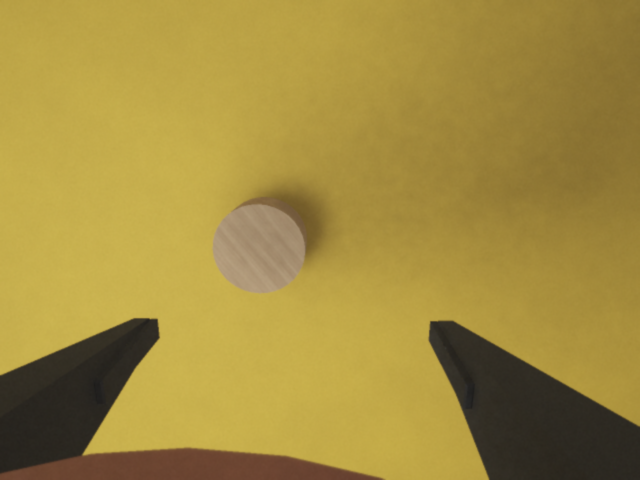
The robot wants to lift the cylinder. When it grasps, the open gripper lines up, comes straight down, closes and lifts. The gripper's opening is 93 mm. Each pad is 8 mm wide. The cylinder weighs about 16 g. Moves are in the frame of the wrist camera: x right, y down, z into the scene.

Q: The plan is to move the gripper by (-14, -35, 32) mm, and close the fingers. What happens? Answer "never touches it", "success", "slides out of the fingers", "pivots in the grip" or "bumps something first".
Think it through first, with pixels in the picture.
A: Open fingertips: (156, 230) and (374, 231)
Their height above the table: 25 mm
Way in: clear.
Between the pads: nothing. They close 5 mm short of it.
Answer: never touches it
